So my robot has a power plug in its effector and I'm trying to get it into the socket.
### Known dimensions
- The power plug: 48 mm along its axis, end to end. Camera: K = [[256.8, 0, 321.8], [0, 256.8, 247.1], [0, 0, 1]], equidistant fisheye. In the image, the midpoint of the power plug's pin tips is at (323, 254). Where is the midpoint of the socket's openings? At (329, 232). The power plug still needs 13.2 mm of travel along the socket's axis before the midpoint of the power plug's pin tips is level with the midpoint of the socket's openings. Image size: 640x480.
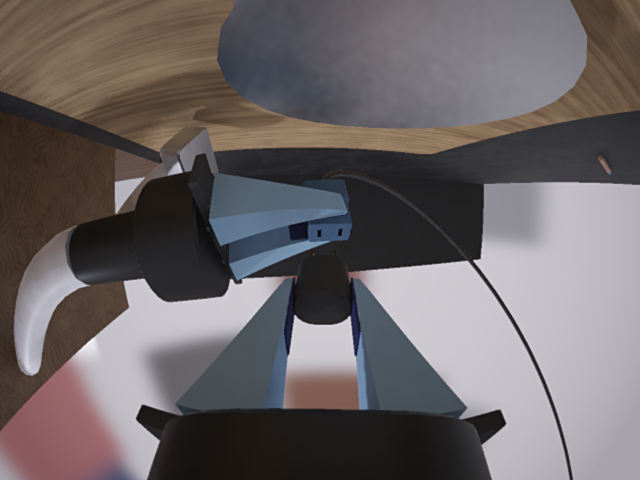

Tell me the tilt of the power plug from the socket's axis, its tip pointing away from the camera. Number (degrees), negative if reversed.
29
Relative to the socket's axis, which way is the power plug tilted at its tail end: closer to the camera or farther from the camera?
Closer
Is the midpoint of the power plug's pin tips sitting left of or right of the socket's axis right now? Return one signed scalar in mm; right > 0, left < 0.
-6
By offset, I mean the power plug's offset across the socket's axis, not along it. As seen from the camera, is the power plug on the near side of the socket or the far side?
far
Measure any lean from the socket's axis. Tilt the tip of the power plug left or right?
Left
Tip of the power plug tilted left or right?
Right
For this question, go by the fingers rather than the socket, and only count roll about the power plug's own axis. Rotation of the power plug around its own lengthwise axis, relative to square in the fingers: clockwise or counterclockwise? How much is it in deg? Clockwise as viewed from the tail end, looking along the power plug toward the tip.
0 deg
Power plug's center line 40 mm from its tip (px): (322, 297)
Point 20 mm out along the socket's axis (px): (334, 261)
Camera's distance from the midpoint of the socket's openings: 15.5 cm
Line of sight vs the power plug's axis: 29 deg
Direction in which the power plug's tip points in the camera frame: [0.01, -0.47, 0.88]
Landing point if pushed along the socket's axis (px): (320, 236)
